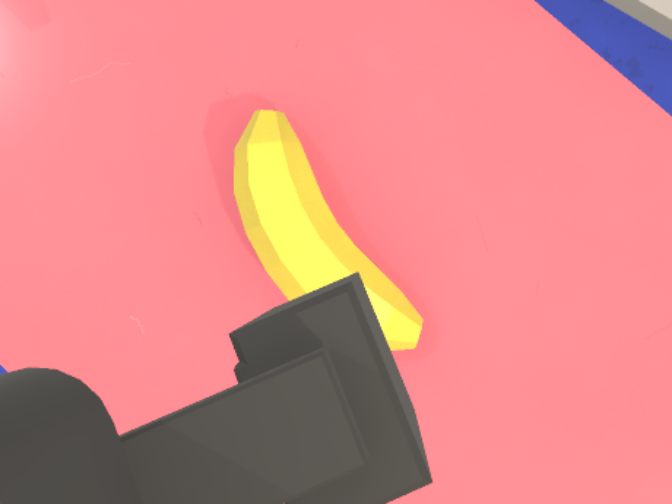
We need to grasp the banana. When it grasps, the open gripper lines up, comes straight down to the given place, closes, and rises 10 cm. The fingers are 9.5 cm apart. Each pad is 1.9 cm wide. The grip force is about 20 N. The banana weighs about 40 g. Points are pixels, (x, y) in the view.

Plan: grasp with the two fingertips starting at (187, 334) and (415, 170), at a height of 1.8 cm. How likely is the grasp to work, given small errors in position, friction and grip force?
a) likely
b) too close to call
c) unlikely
b
